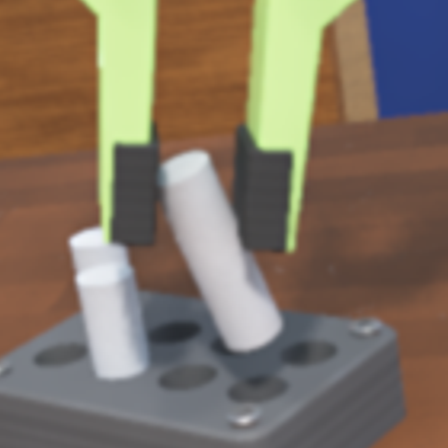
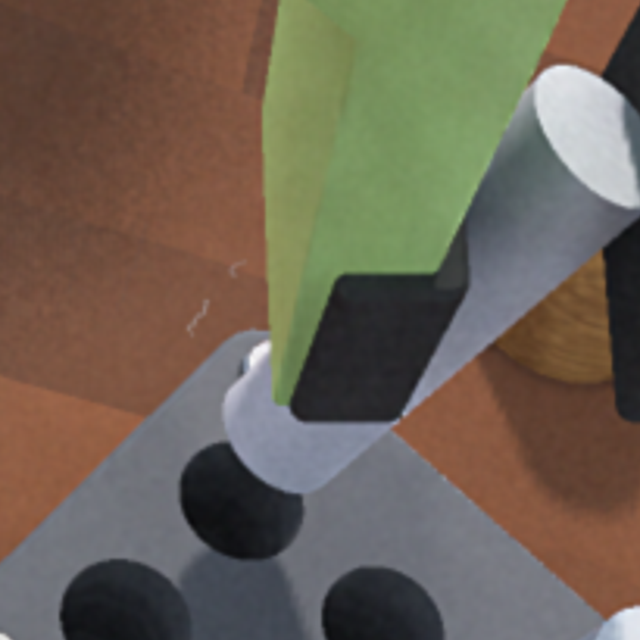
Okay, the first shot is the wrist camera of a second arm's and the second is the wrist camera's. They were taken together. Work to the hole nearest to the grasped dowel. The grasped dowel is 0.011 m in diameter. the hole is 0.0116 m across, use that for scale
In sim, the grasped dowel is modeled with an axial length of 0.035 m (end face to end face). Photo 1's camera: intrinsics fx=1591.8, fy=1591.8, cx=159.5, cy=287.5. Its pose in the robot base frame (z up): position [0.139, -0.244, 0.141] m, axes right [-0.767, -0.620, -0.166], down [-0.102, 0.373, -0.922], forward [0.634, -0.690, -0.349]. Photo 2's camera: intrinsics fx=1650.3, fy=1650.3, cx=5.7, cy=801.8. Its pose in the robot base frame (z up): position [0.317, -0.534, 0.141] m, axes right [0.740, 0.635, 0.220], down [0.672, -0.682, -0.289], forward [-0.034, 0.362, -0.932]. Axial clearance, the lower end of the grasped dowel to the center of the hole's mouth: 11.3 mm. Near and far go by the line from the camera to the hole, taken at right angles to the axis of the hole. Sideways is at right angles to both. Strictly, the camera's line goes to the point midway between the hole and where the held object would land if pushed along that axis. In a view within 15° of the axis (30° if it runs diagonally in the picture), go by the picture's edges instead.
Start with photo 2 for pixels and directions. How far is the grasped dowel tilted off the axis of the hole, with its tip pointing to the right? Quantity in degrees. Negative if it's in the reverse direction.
-8

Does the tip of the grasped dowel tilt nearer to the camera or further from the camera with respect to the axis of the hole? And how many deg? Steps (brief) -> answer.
If it were straight, the grasped dowel would be seen about 37° from end-on
It's seen about 50° from end-on
Its upper end leans 50 - 37 = 13° further from the camera, so its tip points nearer to the camera
Answer: Nearer, 13°
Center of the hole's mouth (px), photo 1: (257,389)
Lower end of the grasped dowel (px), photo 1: (254,332)
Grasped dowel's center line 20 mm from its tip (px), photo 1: (212,241)
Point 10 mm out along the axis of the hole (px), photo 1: (249,340)
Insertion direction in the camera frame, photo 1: [0.17, 0.92, 0.35]
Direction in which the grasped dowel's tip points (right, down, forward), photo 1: [0.40, 0.82, 0.42]
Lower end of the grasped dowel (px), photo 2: (279,434)
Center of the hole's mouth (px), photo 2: (241,500)
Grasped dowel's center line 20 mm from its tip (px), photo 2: (443,282)
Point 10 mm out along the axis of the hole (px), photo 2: (284,444)
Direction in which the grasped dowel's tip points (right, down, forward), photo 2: [-0.45, 0.36, 0.82]
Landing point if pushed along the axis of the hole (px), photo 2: (231,498)
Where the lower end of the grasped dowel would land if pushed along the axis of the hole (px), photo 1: (263,388)

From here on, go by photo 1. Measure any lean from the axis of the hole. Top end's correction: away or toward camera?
away
